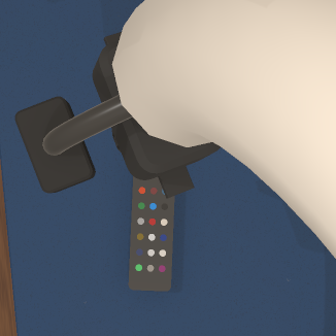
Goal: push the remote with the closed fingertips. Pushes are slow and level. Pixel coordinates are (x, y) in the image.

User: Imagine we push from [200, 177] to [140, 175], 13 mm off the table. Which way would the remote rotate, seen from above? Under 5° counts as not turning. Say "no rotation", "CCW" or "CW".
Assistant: CCW
